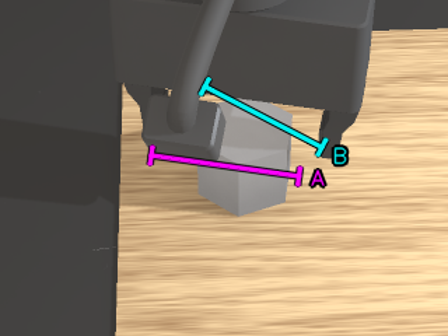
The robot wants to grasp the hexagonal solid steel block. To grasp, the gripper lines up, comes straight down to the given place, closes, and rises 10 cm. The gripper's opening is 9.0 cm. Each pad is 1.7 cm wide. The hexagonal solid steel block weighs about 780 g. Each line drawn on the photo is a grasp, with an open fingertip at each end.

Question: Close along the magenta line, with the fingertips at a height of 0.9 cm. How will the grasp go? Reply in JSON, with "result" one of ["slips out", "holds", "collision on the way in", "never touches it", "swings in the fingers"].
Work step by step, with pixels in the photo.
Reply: Open fingertips: (151, 155) and (298, 176)
Way in: clear.
The fingers overlap it by 3.4 cm from their tips.
Width at the pads: 5.1 cm
Once gripped, the pads press on it head-on.
Weight: about 780 g
Center of mass: (245, 154), 0.1 cm horizontally from the middle of where it's gripped
The pads can hold that.
Answer: {"result": "holds"}
